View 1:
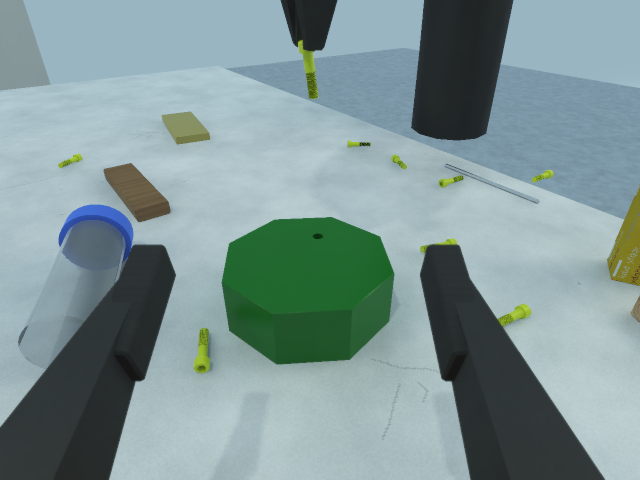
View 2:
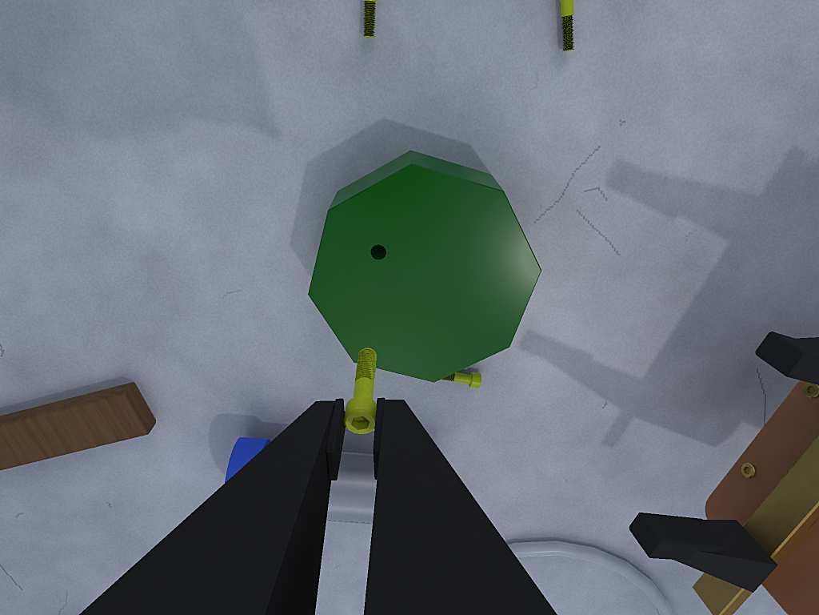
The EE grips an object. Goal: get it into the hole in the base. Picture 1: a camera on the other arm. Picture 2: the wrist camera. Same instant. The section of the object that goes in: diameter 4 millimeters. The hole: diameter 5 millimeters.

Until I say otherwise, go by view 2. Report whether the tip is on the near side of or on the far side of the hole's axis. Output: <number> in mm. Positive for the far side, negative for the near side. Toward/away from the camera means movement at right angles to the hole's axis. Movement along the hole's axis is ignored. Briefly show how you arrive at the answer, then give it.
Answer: View 2: tip at [367, 354], hole at [378, 252]
View 1: tip at [313, 97], hole at [317, 236]
Let g be the gap along the axis, d the offset away from view 2's camera, and s the offset to the right in view 2
s ≈ 0.5 mm
In view 2 it looks 22.0 mm out along the axis: 0.32 g + 0.95 d = 22.0
In view 1 it looks 54.6 mm out along the axis: 0.85 g - 0.11 d - 0.51 s = 54.6
Solving: g = 64.7 mm, d = 1.4 mm
=> +1.4

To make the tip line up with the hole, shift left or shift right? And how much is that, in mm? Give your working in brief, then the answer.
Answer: Tip at [367, 354], hole at [378, 252]
Gap along the axis ≈ 64.6 mm
Pushed straight in, it lands at [379, 256]
Its miss has a component of 1.7 px right
Scale that way ≈ 3.12 px/mm
Offset = 1.7 / 3.12 = 0.5 mm
=> 0.5 mm left

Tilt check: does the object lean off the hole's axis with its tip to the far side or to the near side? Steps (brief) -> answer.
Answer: If it were straight, the object would be seen about 29° from end-on
It's seen about 37° from end-on
Its tail end leans 37 - 29 = 8° to the far side, so its tip points to the near side
=> near side

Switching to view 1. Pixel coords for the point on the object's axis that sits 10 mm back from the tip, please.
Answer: [310, 71]

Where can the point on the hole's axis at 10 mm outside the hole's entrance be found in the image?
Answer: [317, 217]

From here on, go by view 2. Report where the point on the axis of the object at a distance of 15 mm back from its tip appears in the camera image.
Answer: [362, 401]

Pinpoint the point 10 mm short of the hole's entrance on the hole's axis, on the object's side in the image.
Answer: [377, 262]

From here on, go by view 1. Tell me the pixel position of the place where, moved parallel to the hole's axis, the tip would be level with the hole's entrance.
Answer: [315, 237]

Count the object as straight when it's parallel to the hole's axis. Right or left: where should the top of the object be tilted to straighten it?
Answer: right

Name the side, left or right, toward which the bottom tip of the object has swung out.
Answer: right

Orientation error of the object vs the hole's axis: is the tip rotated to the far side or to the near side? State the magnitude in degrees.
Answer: 2° to the far side

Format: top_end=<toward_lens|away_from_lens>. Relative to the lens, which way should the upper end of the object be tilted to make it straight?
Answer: top_end=away_from_lens
